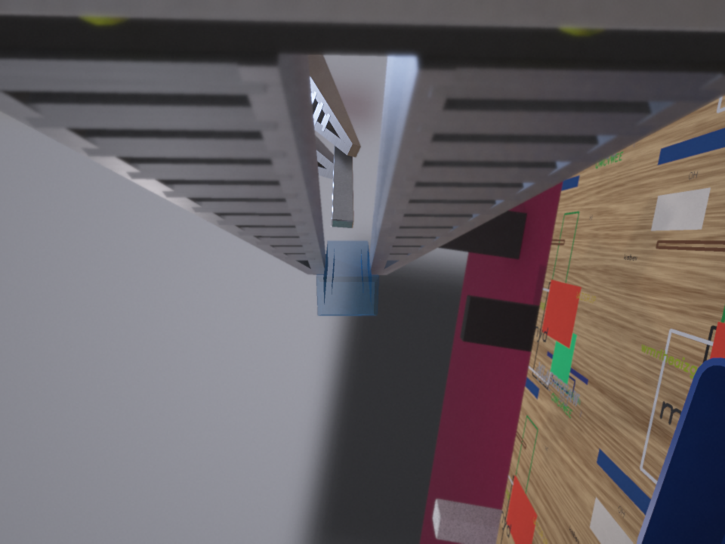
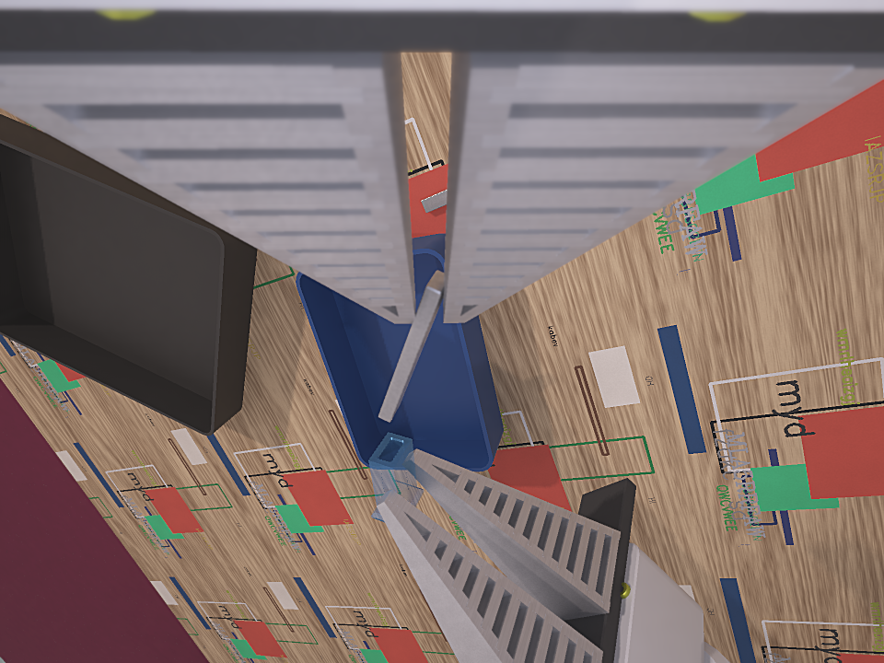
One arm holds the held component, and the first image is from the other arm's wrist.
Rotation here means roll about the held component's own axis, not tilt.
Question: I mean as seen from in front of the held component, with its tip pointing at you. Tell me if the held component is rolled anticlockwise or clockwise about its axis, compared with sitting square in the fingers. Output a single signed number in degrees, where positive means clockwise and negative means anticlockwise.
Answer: -20
